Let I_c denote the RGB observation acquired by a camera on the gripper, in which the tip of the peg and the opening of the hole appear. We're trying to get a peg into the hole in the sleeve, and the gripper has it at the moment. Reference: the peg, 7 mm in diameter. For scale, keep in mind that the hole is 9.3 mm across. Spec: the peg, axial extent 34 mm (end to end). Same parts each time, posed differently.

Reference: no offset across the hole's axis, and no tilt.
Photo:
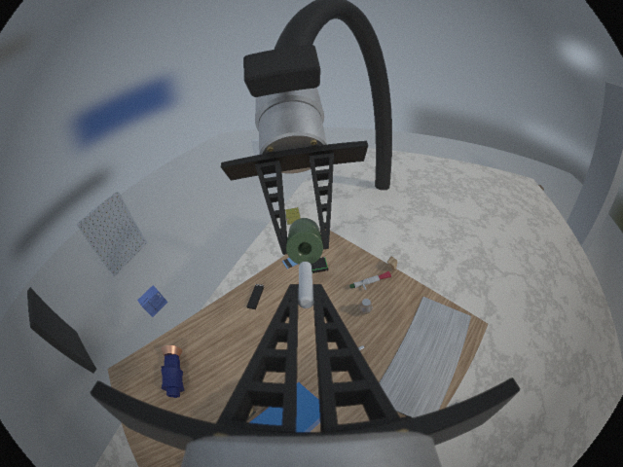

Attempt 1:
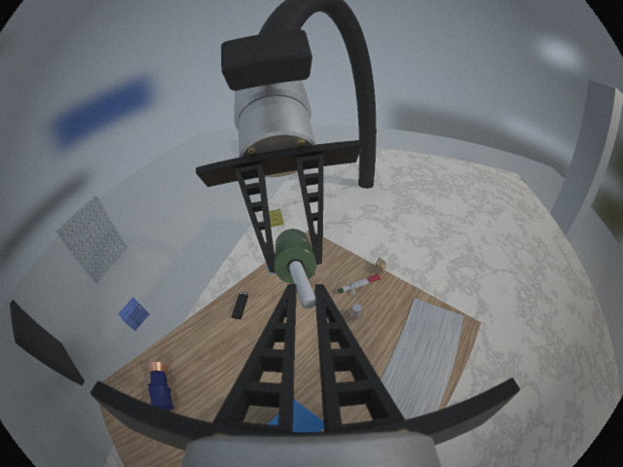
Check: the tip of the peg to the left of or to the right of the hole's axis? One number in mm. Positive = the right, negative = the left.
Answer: 0.0
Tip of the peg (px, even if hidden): [295, 265]

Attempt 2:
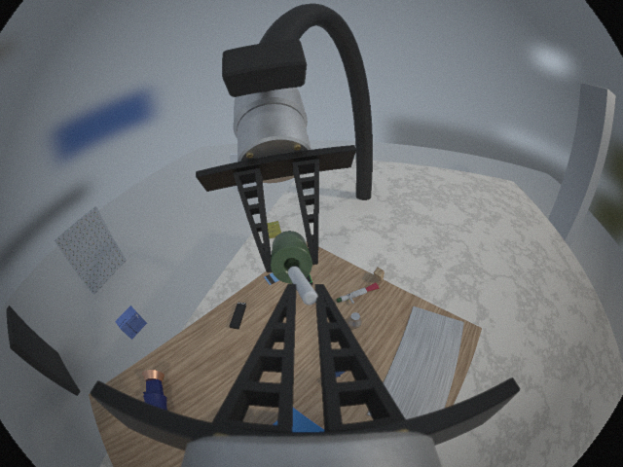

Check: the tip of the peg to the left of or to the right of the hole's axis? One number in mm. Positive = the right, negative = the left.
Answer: 0.7
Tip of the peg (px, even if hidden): [293, 271]

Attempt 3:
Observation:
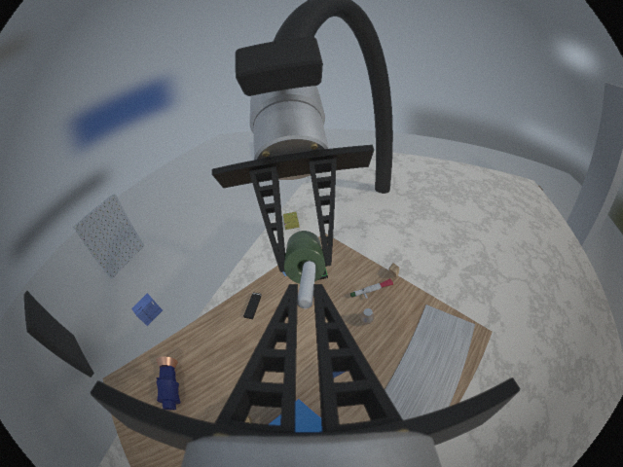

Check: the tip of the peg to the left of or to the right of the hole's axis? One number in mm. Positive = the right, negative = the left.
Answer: 2.8
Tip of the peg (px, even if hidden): [309, 265]

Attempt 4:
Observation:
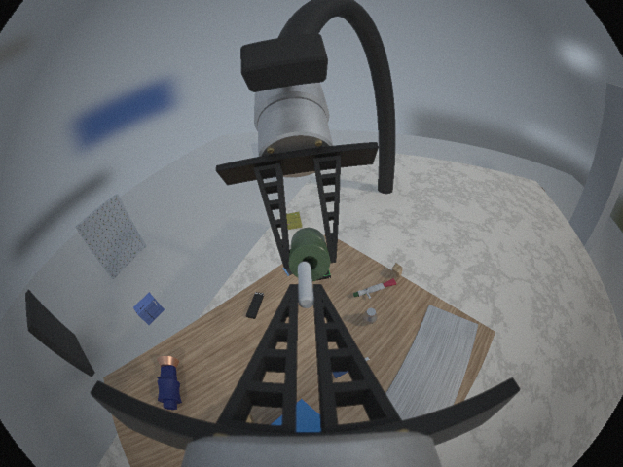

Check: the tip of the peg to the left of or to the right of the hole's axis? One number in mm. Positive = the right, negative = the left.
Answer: -3.2
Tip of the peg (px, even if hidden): [304, 266]

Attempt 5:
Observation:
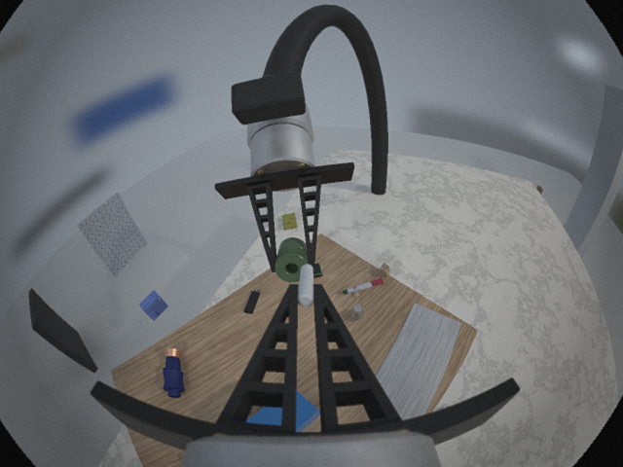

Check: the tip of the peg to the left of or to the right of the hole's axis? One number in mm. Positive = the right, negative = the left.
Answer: 9.9
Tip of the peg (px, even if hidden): [307, 268]

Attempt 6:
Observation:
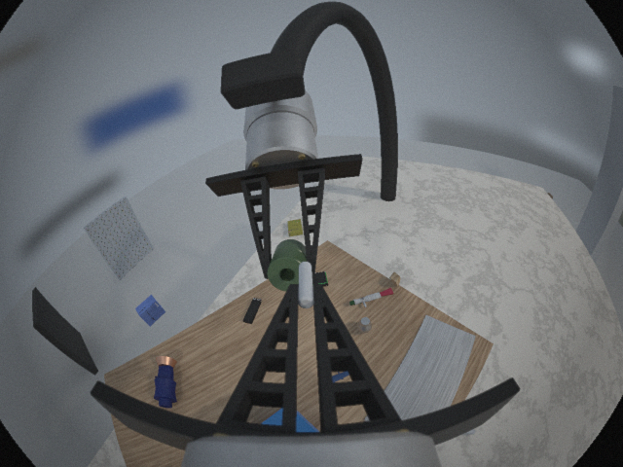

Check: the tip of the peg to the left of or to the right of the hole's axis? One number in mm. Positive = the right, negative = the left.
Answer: 9.9
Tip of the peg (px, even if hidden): [305, 266]

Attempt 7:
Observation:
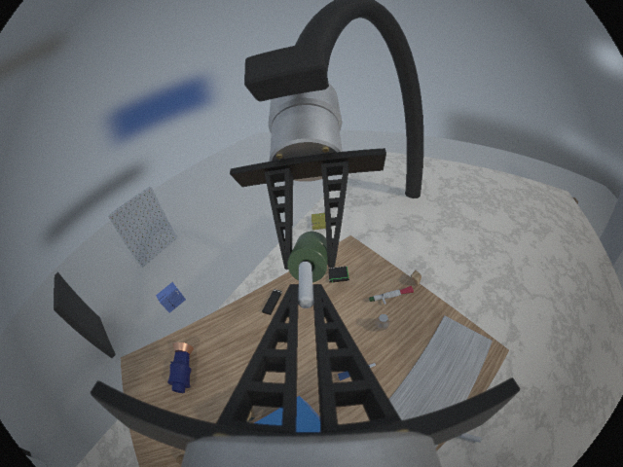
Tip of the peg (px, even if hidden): [305, 266]
